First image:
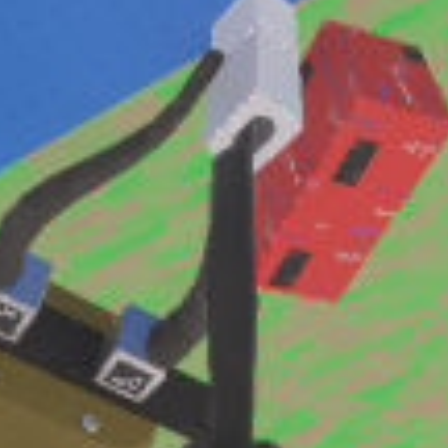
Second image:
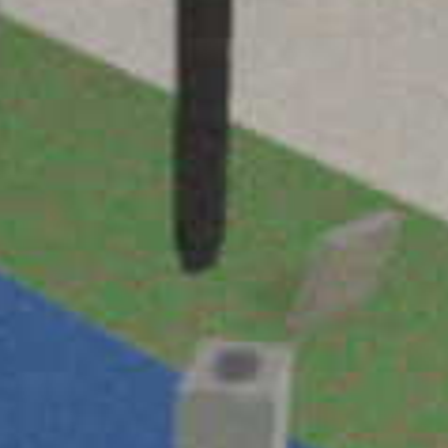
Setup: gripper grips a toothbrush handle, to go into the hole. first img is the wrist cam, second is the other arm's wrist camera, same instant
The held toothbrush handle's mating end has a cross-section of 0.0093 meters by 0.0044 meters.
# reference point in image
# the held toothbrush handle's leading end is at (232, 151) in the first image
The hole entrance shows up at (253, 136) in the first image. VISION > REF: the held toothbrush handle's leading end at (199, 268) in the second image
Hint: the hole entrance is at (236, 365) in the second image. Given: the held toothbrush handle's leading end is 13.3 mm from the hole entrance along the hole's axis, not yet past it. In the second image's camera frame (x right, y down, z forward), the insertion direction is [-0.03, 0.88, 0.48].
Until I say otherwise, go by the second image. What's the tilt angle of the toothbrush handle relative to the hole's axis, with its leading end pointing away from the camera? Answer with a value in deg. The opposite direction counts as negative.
-1

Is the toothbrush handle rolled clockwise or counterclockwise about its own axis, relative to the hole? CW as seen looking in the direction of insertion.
Clockwise
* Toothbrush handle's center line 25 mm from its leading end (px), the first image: (232, 212)
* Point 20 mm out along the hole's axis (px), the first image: (252, 182)
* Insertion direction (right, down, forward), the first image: [0.00, -0.60, 0.80]
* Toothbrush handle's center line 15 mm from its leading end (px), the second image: (201, 151)
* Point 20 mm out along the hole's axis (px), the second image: (242, 221)
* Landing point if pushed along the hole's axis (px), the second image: (197, 362)
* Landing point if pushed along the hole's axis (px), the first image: (233, 122)

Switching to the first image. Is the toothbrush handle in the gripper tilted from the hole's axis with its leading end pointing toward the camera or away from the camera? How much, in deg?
Away, 1°

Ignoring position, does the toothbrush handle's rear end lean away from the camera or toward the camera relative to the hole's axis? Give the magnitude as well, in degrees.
Toward, 1°
